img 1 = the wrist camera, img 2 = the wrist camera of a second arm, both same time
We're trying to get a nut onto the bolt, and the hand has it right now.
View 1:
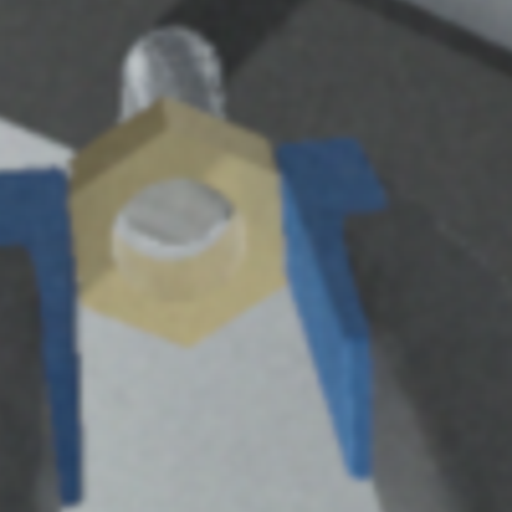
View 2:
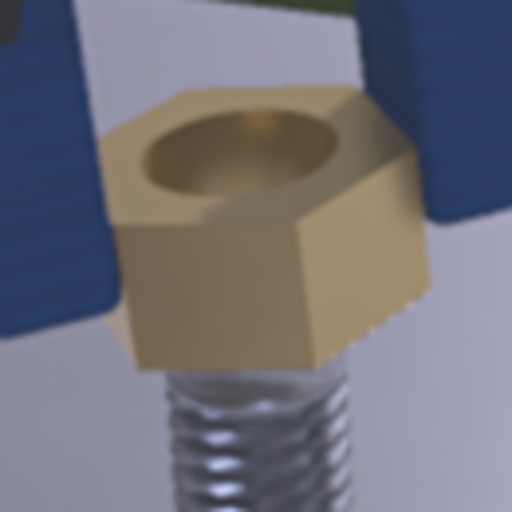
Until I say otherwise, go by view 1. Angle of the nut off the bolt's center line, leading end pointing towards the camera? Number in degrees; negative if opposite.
0
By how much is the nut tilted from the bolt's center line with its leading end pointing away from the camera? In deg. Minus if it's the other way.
0
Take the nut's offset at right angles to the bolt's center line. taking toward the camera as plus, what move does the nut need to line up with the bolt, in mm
-2 mm
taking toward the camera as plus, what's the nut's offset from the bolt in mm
+2 mm
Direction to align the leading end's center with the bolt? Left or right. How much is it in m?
0.000 m
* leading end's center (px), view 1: (171, 201)
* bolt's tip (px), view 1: (173, 197)
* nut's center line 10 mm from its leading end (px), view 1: (178, 241)
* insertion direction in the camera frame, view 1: [0.06, -0.31, 0.95]
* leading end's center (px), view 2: (259, 296)
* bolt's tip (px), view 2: (254, 361)
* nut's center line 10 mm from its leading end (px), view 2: (239, 154)
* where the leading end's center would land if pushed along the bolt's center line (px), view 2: (264, 373)
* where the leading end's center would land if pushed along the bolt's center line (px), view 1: (171, 181)
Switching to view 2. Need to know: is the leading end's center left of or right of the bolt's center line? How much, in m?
0.001 m right
